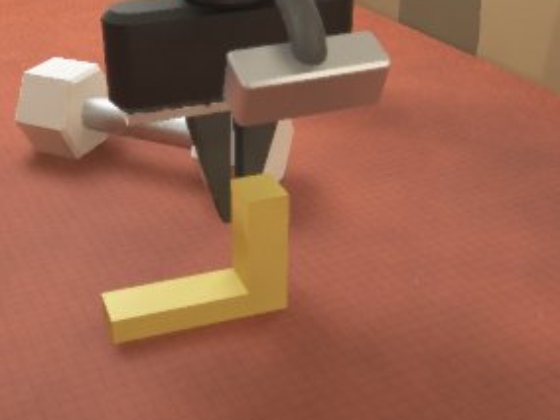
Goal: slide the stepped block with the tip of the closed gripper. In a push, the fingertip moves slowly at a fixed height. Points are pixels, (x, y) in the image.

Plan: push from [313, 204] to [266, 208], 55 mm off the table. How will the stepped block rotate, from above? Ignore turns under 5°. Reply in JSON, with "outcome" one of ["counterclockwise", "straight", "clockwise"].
{"outcome": "straight"}
